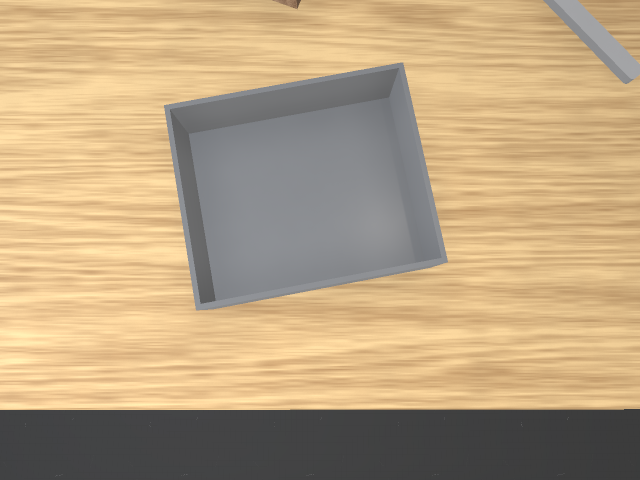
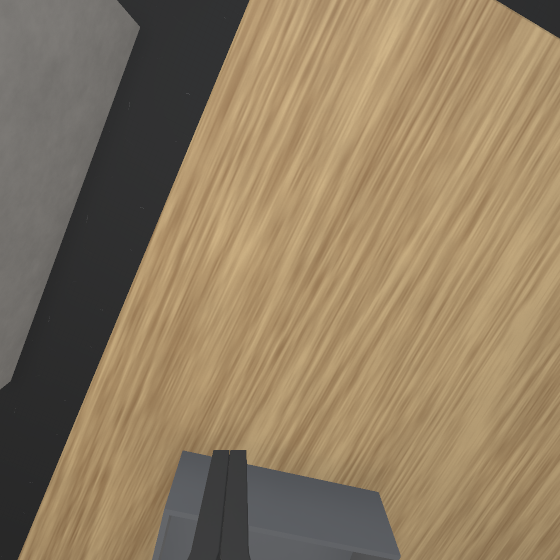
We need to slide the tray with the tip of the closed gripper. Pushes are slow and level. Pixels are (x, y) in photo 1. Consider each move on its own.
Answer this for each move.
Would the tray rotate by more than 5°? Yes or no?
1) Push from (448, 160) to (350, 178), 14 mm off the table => No
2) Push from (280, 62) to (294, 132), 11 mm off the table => No
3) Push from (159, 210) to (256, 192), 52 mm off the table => No
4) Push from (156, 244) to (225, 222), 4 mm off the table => No
